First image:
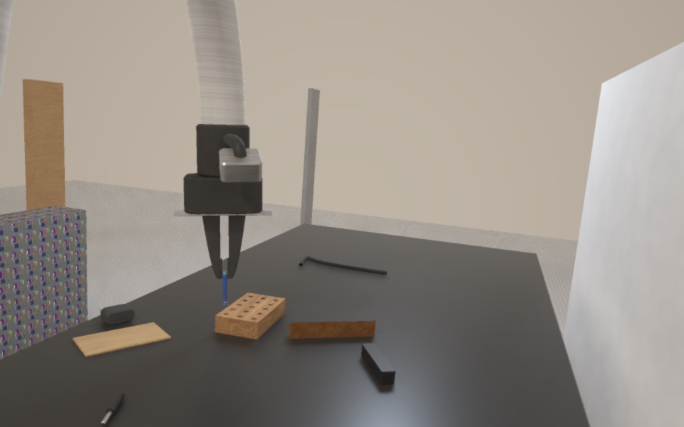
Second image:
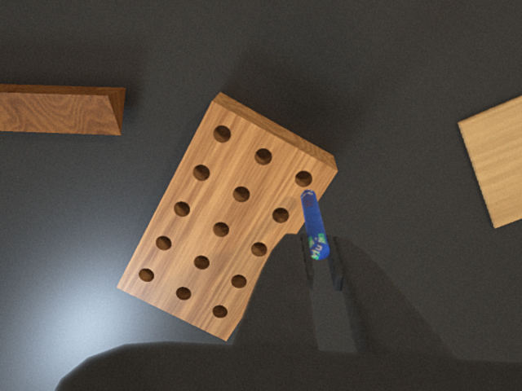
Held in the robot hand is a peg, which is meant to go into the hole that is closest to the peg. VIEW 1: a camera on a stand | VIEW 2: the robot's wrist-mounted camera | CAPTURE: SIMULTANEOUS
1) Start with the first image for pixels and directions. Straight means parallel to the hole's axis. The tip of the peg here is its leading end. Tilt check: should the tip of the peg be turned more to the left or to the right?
left
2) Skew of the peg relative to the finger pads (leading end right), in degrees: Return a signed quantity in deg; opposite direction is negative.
0
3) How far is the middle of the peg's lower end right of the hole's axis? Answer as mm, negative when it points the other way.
-1.9
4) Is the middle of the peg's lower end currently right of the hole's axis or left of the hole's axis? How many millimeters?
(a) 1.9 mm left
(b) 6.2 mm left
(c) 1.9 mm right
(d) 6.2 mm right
a
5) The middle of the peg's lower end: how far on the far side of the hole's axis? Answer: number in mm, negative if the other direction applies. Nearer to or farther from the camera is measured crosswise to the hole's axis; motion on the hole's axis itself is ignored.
3.1
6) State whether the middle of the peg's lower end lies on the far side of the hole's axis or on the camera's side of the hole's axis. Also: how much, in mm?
3.1 mm to the far side
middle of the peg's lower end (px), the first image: (225, 304)
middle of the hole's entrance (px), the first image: (226, 314)
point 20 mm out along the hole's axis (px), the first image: (226, 299)
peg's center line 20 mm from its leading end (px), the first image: (225, 289)
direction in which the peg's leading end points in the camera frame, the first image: [-0.03, 0.98, 0.17]
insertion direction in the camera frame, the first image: [-0.07, 0.98, 0.17]
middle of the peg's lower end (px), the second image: (308, 196)
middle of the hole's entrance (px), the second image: (303, 178)
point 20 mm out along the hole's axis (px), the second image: (304, 196)
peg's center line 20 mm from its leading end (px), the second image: (312, 217)
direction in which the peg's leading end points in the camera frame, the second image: [0.02, -0.37, 0.93]
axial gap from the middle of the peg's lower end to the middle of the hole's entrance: 11.4 mm
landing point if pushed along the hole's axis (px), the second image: (307, 186)
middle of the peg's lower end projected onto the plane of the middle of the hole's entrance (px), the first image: (224, 313)
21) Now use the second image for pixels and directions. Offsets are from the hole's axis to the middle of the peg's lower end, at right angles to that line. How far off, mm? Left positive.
-1.3 mm
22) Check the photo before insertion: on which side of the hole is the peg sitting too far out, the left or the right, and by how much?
The right, 1.3 mm
